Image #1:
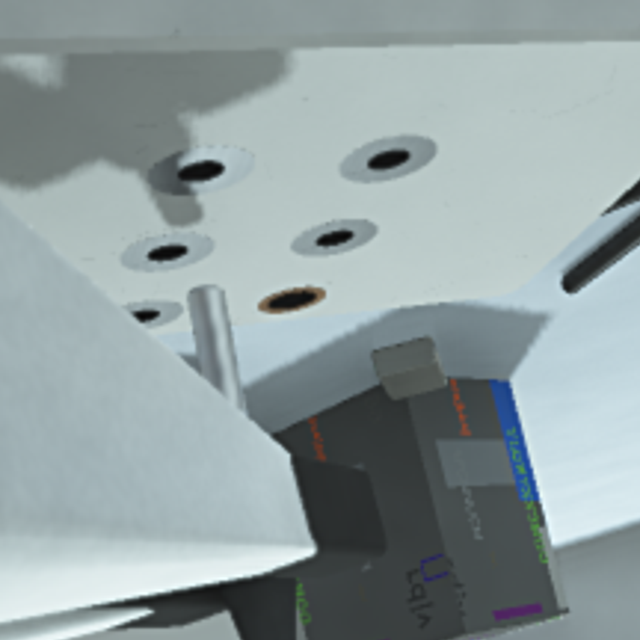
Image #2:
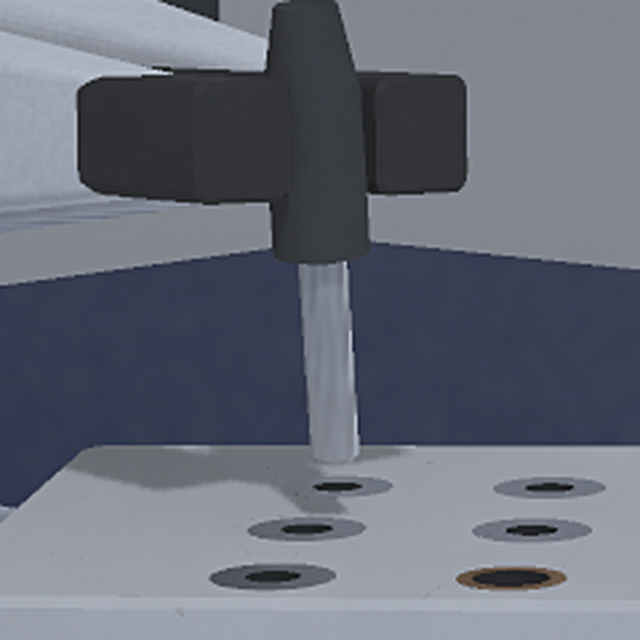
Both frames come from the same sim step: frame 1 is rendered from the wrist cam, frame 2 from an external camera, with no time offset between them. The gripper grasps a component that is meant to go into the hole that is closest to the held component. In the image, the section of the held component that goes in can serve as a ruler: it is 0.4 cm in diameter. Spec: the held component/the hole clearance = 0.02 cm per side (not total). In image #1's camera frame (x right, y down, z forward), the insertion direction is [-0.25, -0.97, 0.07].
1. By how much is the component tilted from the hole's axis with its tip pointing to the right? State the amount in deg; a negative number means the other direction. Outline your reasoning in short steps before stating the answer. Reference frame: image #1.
Tip at (204, 288)
30 mm back along its center line: (256, 571)
If it were straight, that would be at (271, 565)
The difference has a component of 15.9 px to the left
At about 9.75 px/mm, that's 15.9 / 9.75 = 1.6 mm
Its rear end leans asin(1.6 / 30) = 3° that way, so its tip points to the right
Final answer: 3
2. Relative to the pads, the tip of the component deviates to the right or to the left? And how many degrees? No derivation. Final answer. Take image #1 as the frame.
8 degrees right
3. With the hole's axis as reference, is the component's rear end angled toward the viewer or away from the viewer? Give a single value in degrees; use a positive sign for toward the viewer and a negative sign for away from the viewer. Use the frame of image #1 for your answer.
-6
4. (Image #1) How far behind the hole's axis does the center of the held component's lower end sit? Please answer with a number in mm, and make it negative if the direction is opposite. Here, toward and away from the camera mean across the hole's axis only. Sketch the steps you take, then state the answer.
Image #1: tip at (204, 288), hole at (167, 252)
Image #2: tip at (335, 460), hole at (307, 529)
Let g be the gap along the axis, d the offset away from image #1's camera, and s the offset to the right in image #1
s ≈ 2.8 mm
In image #1 it looks 4.2 mm out along the axis: 0.93 g + 0.36 d = 4.2
In image #2 it looks 5.7 mm out along the axis: 0.98 g - 0.2 d + 0.02 s = 5.7
Solving: g = 5.3 mm, d = -2.1 mm
Final answer: -2.1
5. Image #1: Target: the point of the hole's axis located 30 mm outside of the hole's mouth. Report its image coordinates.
(233, 525)
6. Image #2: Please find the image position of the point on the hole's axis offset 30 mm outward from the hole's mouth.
(297, 170)
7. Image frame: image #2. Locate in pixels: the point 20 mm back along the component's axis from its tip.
(320, 228)
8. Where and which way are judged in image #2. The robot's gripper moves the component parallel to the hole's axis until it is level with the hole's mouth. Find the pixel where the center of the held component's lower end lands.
(337, 522)
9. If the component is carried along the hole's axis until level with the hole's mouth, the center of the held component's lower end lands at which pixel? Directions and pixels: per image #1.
(192, 239)
